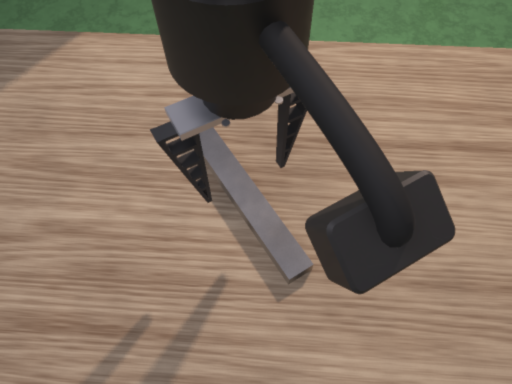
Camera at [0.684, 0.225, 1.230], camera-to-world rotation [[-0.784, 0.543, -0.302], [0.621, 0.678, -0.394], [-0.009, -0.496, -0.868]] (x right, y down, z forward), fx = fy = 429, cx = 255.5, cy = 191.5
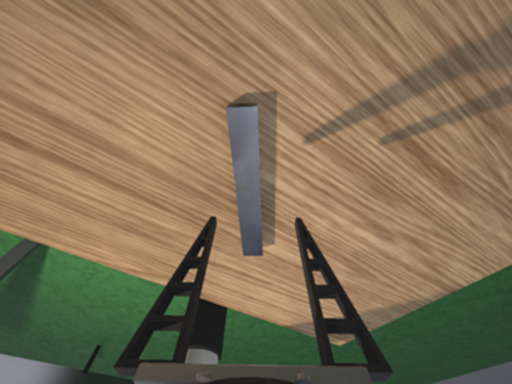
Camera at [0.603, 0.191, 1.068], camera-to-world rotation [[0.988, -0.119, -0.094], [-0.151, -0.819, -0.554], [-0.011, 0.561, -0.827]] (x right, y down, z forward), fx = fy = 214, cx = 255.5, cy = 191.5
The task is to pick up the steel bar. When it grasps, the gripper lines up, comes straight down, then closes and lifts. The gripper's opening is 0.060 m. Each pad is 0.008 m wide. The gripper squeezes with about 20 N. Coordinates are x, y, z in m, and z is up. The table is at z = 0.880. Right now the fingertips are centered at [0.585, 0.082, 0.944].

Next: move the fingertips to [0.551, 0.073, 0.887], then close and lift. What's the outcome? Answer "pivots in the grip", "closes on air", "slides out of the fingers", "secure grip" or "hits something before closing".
hits something before closing

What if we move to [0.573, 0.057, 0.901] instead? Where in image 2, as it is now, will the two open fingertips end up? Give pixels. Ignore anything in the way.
[218, 210] and [277, 211]

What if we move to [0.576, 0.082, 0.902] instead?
[214, 190] and [278, 191]

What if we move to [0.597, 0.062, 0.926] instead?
[239, 221] and [307, 222]

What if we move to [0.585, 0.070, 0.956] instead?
[217, 242] and [298, 244]

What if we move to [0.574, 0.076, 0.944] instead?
[205, 227] and [281, 229]

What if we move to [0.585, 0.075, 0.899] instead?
[226, 194] and [288, 195]

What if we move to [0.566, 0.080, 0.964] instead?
[186, 244] and [271, 246]

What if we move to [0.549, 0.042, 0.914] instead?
[197, 233] and [256, 234]
